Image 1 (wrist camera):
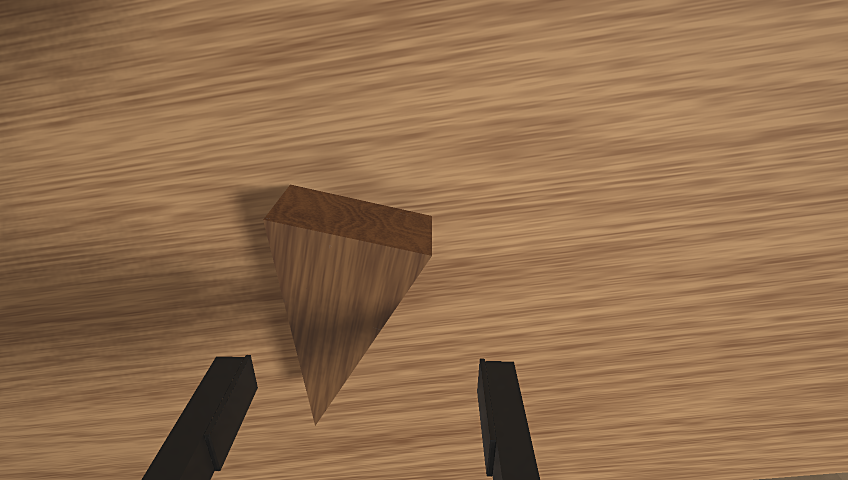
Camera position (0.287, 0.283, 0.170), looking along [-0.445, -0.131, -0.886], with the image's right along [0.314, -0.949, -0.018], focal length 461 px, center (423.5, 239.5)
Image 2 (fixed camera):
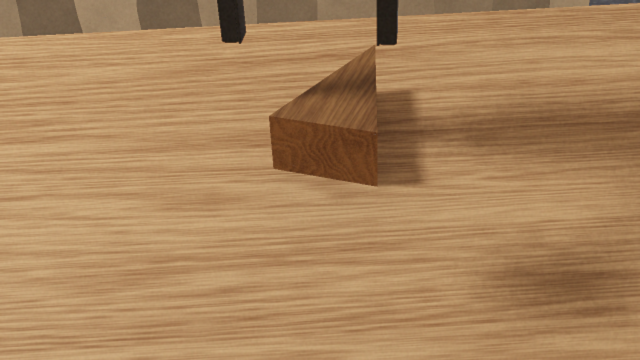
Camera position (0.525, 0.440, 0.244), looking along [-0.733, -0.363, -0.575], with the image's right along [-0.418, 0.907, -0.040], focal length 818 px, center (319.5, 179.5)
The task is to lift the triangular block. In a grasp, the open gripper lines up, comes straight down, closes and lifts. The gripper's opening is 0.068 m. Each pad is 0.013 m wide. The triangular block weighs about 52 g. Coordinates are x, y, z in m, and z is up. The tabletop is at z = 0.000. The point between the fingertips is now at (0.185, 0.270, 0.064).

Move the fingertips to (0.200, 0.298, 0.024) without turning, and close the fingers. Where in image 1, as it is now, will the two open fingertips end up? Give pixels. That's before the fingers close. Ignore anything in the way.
(222, 241) and (411, 244)

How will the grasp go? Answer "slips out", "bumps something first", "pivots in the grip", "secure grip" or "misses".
bumps something first
